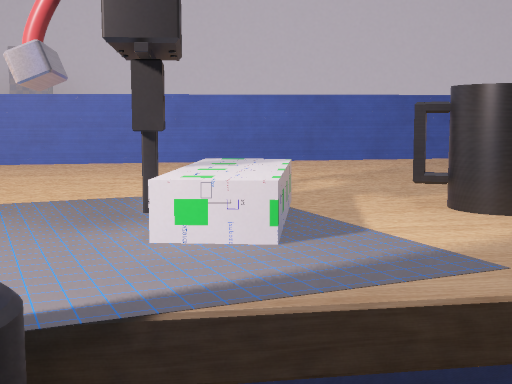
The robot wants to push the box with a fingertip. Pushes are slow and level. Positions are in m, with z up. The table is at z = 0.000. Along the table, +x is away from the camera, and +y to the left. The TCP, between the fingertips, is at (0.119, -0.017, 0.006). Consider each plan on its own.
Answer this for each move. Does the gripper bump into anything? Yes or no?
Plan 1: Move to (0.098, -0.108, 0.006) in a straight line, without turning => Yes
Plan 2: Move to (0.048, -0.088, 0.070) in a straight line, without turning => Yes
